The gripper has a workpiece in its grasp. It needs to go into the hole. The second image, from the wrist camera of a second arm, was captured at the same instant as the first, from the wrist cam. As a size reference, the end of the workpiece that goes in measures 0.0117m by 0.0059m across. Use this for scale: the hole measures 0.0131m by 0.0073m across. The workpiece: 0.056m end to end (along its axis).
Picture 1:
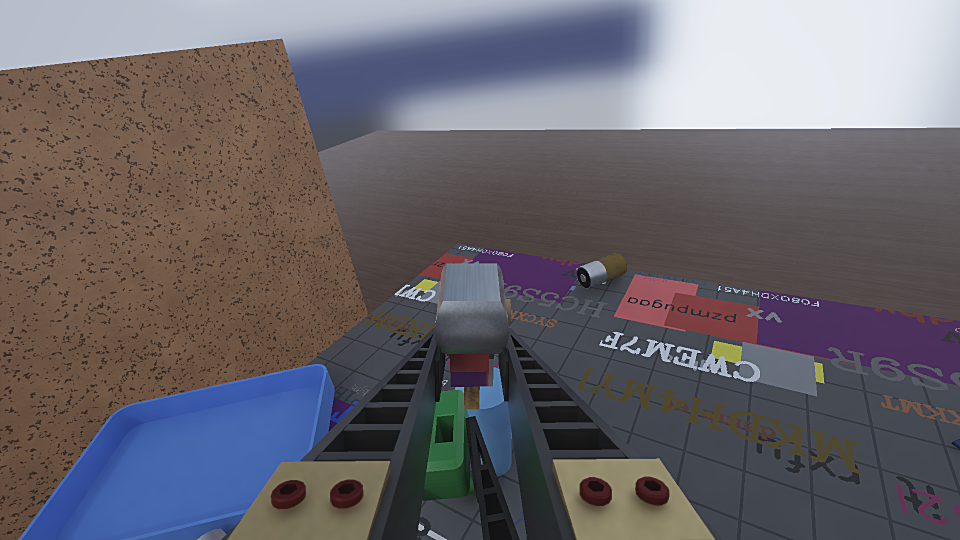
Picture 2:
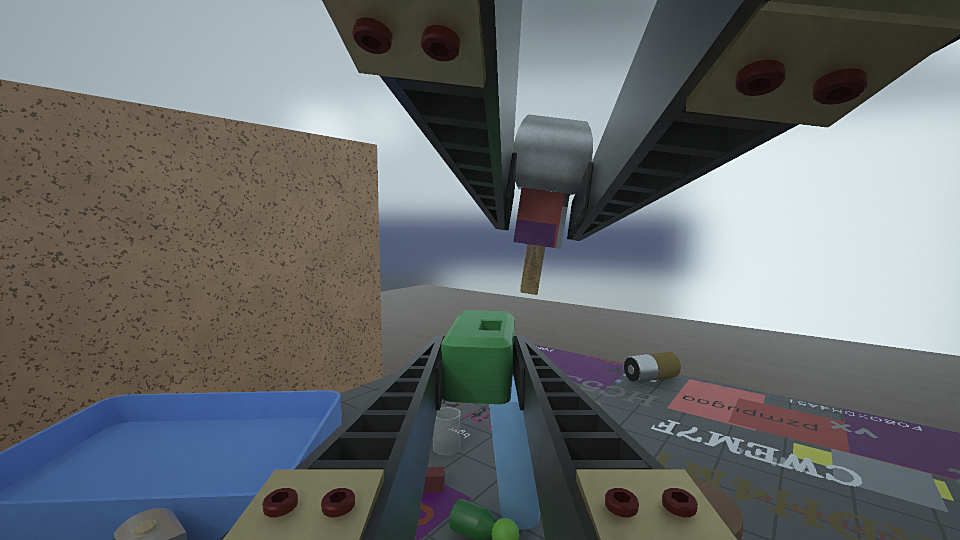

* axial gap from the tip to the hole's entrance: 11.7 mm
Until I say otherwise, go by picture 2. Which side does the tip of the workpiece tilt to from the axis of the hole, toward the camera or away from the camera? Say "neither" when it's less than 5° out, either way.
neither
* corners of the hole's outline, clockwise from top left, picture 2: (482, 319), (502, 320), (499, 330), (478, 329)
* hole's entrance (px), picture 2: (490, 324)
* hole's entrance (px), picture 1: (444, 428)
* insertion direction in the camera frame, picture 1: [0.12, 0.85, 0.51]
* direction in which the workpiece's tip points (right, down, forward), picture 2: [-0.14, 0.98, 0.16]
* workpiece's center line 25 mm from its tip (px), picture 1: (471, 351)
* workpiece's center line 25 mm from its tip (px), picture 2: (540, 219)
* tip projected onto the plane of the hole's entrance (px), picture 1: (475, 418)
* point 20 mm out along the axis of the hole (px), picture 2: (490, 267)
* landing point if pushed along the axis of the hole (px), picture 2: (528, 323)
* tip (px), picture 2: (528, 290)
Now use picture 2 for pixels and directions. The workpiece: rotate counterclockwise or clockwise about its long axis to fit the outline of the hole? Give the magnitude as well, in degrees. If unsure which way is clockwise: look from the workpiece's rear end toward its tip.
0°
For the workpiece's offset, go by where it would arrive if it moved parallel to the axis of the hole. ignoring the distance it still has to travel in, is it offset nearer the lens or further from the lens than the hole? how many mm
further from the lens, 3.0 mm
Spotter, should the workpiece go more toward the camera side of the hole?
Yes
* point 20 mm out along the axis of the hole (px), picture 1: (435, 393)
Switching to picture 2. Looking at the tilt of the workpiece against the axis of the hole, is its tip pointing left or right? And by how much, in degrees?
8° left
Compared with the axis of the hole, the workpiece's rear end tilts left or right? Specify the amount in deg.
8° right
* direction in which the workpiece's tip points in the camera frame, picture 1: [-0.01, 0.86, 0.52]
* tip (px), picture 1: (471, 398)
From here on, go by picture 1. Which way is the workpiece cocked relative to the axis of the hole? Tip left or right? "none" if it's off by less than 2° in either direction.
left
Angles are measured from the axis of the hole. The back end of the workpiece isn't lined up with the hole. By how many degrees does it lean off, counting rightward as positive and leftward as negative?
+8°
